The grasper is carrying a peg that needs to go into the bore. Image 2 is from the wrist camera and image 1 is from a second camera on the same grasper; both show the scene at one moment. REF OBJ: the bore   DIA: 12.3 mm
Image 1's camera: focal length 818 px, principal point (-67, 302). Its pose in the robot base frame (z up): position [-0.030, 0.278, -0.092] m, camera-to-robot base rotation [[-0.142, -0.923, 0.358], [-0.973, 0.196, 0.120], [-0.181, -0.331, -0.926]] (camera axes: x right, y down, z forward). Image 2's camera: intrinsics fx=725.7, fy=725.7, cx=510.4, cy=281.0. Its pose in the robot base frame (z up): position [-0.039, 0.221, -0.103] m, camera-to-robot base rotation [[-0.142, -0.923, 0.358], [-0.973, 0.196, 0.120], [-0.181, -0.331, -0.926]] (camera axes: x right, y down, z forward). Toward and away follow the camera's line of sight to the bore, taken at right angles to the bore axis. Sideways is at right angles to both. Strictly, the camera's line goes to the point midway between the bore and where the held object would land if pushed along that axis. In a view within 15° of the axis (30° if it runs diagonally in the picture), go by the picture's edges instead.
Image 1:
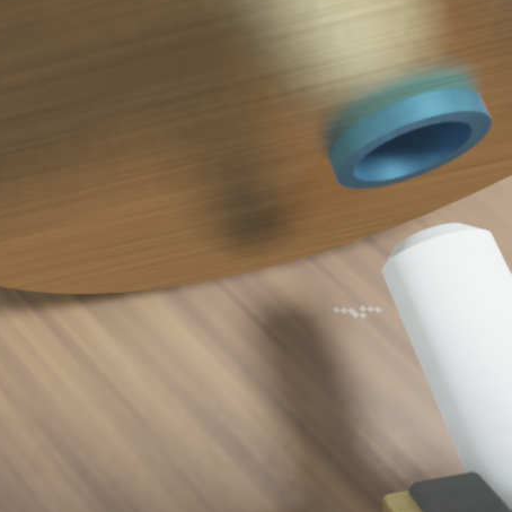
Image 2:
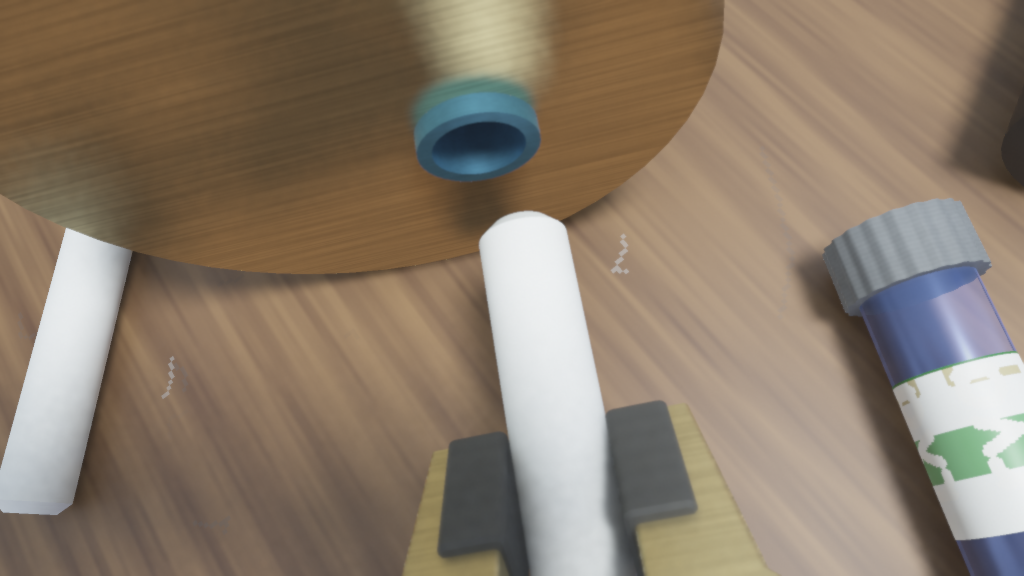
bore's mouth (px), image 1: (411, 152)
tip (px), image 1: (428, 239)
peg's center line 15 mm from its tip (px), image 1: (480, 355)
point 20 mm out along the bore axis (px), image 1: (481, 315)
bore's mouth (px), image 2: (479, 149)
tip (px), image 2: (520, 226)
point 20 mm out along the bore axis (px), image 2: (503, 293)
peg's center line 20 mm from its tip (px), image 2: (545, 365)
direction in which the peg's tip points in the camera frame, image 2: [-0.15, -0.90, 0.40]
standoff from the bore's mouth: 7.5 mm
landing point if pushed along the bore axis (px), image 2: (511, 178)
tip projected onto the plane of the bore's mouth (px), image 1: (405, 185)
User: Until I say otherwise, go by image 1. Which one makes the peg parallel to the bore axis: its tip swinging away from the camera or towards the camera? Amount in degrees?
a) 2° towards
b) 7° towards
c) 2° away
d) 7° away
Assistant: a
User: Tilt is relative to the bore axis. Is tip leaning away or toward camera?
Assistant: away
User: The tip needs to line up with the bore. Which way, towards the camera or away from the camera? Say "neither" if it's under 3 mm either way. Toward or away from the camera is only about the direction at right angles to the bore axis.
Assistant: towards
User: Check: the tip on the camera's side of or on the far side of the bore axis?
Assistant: far side
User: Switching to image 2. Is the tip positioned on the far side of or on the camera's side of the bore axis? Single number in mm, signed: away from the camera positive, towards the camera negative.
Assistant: 9.0
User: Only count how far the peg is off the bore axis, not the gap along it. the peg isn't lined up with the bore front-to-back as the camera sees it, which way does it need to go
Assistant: forward, toward the camera
